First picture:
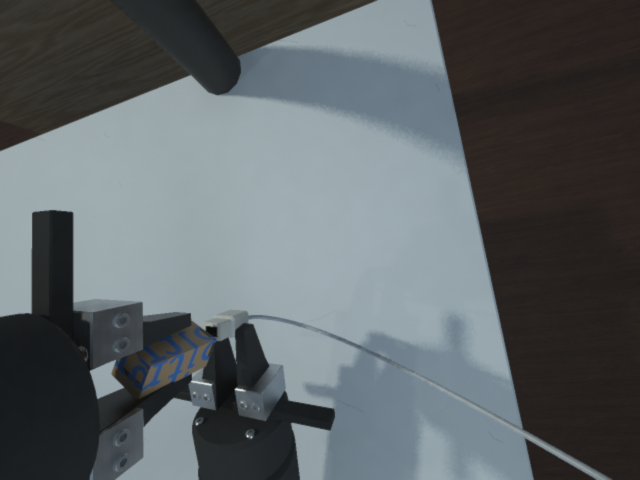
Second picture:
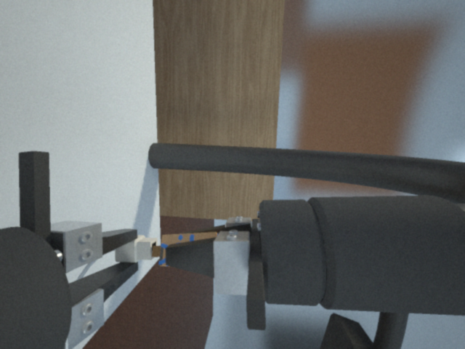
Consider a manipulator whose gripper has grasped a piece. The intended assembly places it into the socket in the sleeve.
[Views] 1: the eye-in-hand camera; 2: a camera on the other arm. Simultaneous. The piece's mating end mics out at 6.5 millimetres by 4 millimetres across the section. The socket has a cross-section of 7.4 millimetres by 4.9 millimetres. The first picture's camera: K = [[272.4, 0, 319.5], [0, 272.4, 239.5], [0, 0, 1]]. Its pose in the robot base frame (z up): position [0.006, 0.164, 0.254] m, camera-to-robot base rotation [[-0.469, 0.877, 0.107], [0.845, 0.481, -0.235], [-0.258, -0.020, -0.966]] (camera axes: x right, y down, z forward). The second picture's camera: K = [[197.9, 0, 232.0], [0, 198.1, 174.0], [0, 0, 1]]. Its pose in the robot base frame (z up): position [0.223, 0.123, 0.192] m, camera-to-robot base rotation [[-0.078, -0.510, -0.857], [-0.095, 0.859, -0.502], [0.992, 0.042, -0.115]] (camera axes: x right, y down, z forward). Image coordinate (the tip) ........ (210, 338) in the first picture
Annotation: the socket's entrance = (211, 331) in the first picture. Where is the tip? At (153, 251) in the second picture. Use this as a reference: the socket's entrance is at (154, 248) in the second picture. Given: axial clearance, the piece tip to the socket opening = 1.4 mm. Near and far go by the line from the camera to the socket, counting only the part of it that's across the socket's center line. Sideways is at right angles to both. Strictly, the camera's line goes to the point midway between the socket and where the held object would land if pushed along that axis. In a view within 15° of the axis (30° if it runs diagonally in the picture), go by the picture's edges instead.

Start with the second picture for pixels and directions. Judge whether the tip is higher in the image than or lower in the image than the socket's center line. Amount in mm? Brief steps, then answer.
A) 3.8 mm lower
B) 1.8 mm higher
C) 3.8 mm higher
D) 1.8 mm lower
Tip at (153, 251), socket at (154, 248)
Gap along the axis ≈ 1.4 mm
Pushed straight in, it lands at (151, 251)
Its miss has a component of 3.0 px down in the image
Scale that way ≈ 1.67 px/mm
Offset = 3.0 / 1.67 = 1.8 mm
So: D
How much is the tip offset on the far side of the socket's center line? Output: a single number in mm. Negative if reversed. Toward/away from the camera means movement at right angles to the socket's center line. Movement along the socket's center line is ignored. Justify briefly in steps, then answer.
The second picture: tip at (153, 251), socket at (154, 248)
The first picture: tip at (210, 338), socket at (211, 331)
Let g be the gap along the axis, d the offset away from the second picture's camera, and s the offset downward in the second picture
s ≈ 1.8 mm
In the second picture it looks 0.0 mm out along the axis: 0.89 g + 0.46 d = 0.0
In the first picture it looks 1.4 mm out along the axis: 0.69 g - 0.5 d - 0.53 s = 1.4
Solving: g = 1.4 mm, d = -2.7 mm
So: -2.7
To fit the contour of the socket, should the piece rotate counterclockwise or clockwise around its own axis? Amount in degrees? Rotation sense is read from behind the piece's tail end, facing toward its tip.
26° counterclockwise
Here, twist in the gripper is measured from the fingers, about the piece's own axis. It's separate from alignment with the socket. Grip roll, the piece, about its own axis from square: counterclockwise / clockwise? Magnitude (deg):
26° clockwise
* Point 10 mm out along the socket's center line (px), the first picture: (197, 337)
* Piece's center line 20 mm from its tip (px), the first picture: (178, 351)
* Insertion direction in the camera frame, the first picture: [0.33, 0.02, 0.94]
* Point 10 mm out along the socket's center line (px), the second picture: (168, 248)
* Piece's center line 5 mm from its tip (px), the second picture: (161, 251)
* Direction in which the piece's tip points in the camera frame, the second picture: [-0.99, 0.08, 0.09]
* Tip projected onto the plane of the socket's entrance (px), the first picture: (212, 337)
